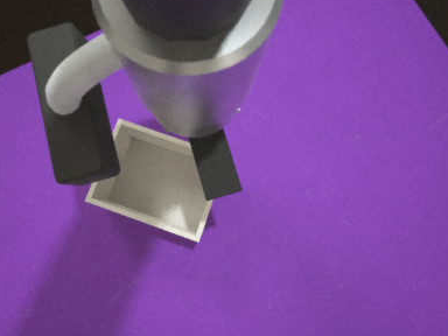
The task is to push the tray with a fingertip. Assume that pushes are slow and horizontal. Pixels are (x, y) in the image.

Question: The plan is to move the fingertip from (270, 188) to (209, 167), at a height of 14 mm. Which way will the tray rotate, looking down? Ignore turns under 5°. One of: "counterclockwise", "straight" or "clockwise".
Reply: counterclockwise
